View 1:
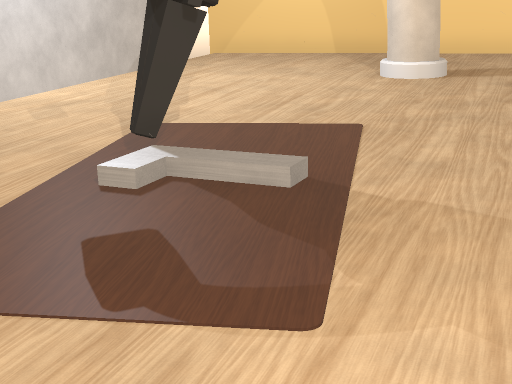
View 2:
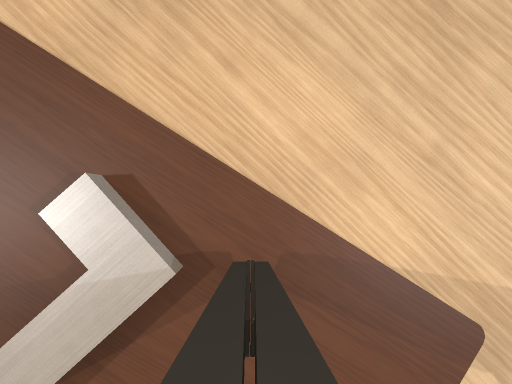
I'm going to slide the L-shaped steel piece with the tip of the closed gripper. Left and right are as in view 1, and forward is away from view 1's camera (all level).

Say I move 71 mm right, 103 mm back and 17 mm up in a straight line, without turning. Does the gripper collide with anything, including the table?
No
